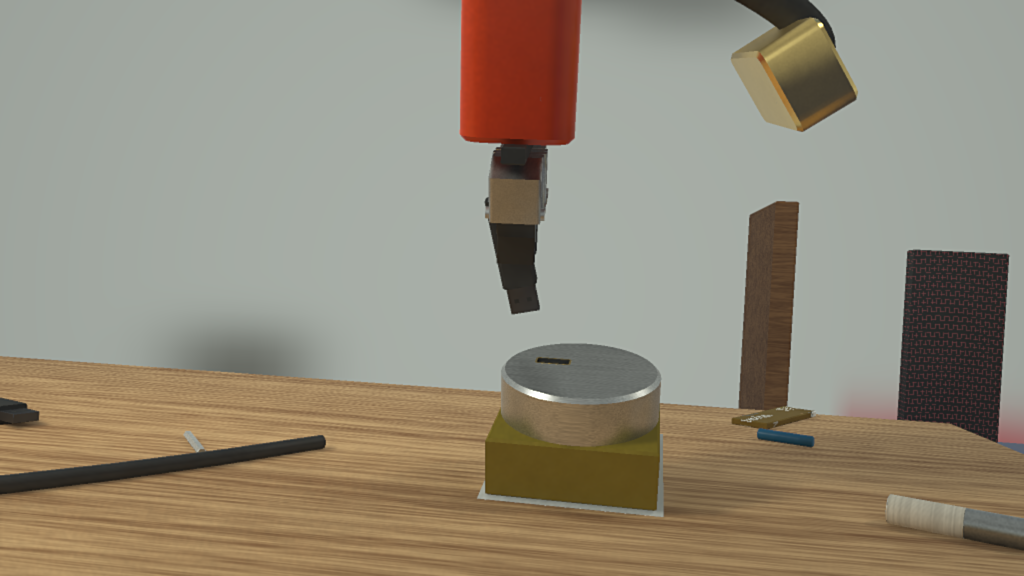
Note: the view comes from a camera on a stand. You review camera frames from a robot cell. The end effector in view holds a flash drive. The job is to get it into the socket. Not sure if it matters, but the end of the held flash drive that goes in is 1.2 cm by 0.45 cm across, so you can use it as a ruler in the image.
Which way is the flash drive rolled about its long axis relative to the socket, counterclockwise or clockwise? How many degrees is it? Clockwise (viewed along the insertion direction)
6° counterclockwise
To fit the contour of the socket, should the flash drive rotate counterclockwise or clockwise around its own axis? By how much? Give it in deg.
6° clockwise
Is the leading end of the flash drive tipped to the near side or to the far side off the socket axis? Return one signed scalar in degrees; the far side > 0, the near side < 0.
5
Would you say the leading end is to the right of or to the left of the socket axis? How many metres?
0.0116 m left
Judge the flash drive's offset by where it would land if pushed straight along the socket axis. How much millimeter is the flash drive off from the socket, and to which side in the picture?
11.6 mm to the left
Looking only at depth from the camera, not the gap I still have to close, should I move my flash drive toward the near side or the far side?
Toward the near side.
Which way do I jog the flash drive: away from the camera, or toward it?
toward
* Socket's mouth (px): (553, 361)
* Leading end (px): (525, 310)
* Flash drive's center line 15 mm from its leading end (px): (519, 277)
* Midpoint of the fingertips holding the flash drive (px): (517, 256)
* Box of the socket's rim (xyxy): [536, 357, 570, 364]
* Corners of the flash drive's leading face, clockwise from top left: (512, 310), (540, 306), (539, 310), (511, 315)
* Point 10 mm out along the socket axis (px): (553, 337)
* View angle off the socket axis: 69°
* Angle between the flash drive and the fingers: 14°
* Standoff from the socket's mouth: 0.0140 m
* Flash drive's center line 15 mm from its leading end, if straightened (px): (526, 276)
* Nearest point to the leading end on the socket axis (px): (554, 327)
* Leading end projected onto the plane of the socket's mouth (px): (525, 342)
